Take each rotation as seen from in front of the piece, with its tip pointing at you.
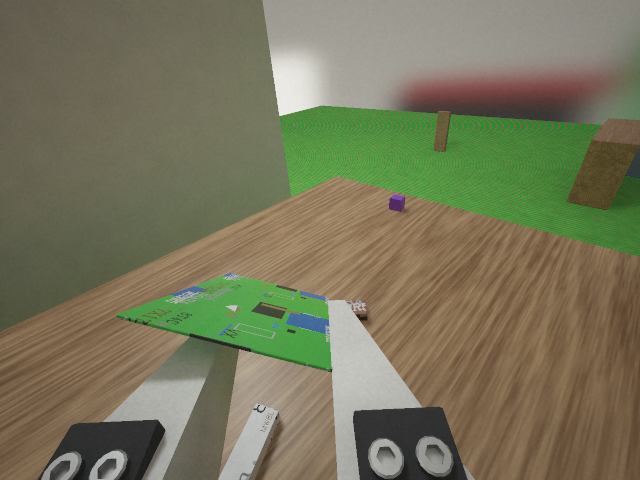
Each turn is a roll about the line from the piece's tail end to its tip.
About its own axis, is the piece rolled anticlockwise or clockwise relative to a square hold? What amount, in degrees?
anticlockwise, 17°
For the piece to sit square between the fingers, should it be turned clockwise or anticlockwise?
clockwise
